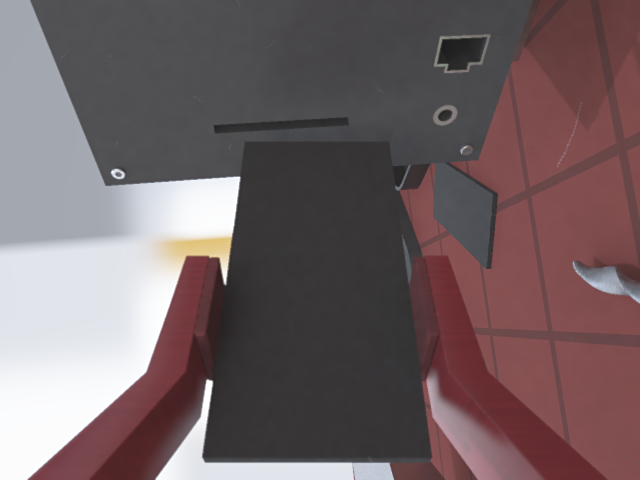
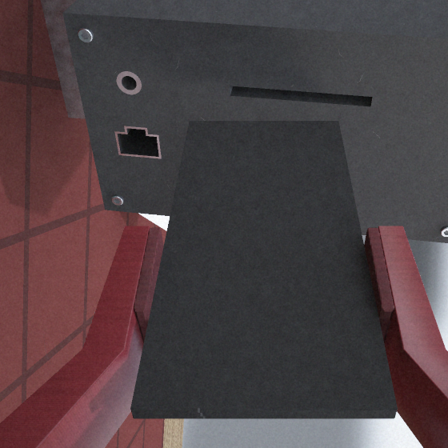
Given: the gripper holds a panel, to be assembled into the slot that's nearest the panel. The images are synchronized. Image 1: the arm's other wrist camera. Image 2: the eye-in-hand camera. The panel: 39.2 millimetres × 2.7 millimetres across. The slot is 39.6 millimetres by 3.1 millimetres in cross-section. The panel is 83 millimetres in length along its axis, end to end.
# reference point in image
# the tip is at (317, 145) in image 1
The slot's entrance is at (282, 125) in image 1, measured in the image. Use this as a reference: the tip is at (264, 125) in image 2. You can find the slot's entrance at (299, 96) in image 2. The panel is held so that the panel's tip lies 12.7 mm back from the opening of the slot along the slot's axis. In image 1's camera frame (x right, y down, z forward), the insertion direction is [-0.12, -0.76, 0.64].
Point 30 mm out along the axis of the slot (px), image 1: (292, 198)
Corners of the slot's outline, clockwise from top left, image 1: (213, 125), (350, 116), (349, 125), (214, 133)
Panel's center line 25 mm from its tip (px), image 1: (317, 212)
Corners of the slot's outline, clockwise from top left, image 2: (229, 85), (372, 96), (370, 106), (229, 95)
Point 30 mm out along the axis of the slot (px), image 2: (290, 156)
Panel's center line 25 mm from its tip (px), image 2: (264, 181)
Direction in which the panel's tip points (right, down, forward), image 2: [0.00, -0.64, 0.77]
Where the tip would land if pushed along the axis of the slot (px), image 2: (269, 101)
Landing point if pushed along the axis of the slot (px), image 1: (311, 116)
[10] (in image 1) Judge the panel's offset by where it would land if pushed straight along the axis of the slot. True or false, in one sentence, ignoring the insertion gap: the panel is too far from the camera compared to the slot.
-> False, it is not too far from the camera.
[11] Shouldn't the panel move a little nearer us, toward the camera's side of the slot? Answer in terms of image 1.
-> No
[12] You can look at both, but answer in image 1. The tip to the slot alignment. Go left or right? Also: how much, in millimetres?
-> 9 mm left
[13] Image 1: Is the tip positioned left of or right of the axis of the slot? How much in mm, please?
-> 9 mm right
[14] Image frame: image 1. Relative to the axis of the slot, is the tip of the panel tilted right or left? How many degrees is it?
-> 7° right
